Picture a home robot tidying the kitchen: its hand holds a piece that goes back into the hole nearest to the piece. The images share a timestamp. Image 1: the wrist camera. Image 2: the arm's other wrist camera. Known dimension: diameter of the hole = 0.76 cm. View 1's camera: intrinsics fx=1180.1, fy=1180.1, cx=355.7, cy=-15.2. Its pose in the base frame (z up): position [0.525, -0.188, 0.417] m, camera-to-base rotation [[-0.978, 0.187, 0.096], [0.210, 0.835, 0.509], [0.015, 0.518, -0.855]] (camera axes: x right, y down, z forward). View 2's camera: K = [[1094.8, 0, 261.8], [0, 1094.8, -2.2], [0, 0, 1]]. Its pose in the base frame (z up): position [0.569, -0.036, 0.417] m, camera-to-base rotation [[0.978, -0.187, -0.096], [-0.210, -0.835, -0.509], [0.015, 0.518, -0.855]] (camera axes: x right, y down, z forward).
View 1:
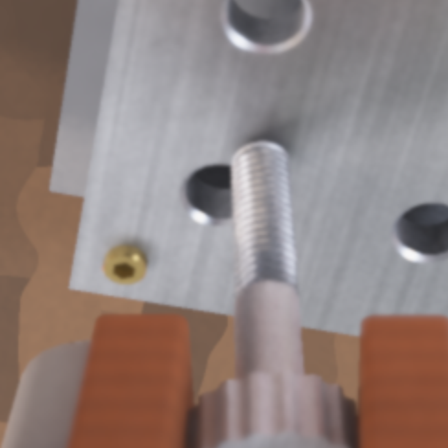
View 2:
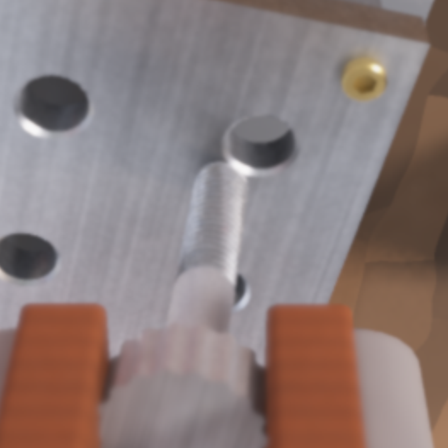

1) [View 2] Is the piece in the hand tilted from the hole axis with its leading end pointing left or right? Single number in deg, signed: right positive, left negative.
4.5
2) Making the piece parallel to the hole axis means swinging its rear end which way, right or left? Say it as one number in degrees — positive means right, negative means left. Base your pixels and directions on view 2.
4.5
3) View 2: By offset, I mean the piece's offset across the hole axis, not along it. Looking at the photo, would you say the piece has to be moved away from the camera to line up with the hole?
No
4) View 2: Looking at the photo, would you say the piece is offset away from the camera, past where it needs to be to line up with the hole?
Yes
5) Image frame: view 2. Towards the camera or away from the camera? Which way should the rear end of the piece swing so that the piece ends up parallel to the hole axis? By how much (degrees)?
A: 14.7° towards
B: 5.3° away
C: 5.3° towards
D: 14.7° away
B
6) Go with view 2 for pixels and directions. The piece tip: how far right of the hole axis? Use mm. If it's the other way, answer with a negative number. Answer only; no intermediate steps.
-4.3
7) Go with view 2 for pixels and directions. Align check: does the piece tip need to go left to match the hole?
No
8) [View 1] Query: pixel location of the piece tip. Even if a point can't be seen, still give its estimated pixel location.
(260, 161)
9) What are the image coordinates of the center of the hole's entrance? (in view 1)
(220, 195)
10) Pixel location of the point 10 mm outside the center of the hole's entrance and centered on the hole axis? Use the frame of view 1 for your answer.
(212, 264)
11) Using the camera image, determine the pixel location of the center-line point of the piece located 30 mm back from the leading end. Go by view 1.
(271, 423)
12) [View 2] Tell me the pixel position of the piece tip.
(221, 183)
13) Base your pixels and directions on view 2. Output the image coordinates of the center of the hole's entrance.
(261, 146)
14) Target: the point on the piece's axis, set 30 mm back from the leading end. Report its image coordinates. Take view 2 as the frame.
(188, 386)
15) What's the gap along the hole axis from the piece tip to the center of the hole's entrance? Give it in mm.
0.5 mm
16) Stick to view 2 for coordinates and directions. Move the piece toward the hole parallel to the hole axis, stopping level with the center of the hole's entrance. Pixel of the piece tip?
(221, 180)
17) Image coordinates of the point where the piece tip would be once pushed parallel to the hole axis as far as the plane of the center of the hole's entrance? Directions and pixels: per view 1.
(261, 158)
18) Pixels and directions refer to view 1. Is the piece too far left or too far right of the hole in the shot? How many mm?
Right, 3.7 mm
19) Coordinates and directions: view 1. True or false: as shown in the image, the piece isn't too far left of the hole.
True
